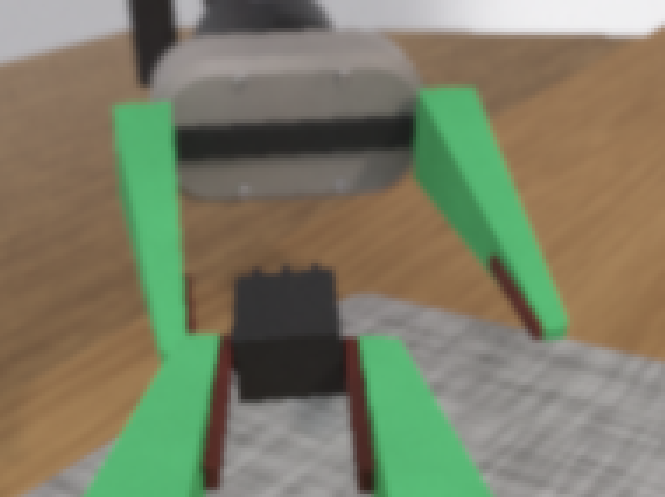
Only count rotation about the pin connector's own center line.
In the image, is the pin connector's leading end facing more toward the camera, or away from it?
Away
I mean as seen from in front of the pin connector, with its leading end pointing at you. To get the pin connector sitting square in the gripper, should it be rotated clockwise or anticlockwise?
Anticlockwise
